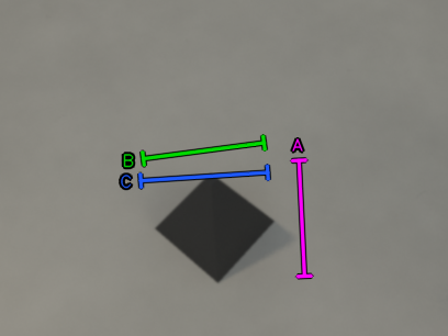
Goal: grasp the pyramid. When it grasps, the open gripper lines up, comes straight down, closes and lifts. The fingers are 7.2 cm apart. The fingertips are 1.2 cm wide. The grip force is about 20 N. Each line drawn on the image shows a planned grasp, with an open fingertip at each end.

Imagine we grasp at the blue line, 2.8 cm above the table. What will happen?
It slips out of the fingers as they lift.
